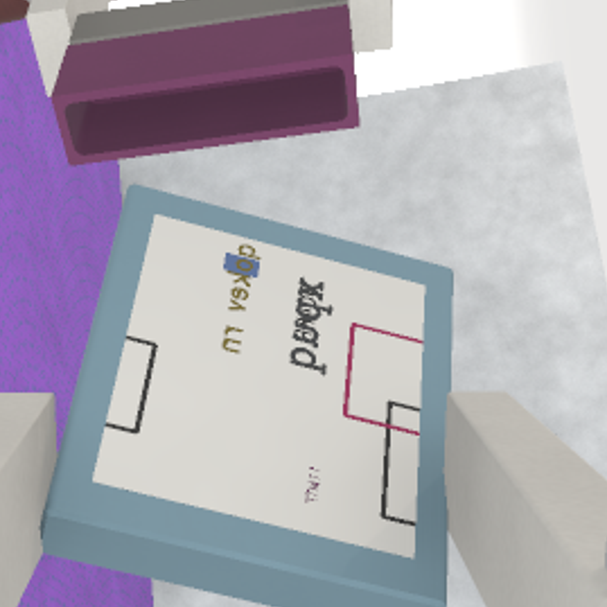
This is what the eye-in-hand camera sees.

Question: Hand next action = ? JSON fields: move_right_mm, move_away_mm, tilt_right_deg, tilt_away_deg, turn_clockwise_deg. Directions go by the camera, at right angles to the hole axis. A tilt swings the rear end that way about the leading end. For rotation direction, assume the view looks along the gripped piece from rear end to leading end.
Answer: {"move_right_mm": -12.7, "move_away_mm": 3.0, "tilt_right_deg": 4, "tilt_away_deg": -11, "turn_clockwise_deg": -24}
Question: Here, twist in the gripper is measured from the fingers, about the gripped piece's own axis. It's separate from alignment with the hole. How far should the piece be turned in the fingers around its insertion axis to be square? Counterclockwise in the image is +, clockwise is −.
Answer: 14°
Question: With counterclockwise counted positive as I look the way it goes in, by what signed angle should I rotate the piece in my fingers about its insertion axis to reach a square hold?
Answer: 14°
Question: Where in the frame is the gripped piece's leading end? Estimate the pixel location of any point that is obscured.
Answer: (286, 246)
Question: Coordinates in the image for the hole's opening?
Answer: (205, 112)
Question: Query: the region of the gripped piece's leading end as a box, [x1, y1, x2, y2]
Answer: [123, 183, 451, 306]
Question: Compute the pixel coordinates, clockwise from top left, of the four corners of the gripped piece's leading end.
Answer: (132, 183), (451, 268), (431, 306), (123, 225)
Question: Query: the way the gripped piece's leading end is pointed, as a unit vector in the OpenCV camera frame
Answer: [0.12, -0.78, 0.62]
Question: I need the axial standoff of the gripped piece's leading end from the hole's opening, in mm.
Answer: 44 mm
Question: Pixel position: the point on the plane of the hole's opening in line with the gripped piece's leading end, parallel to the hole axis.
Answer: (288, 99)
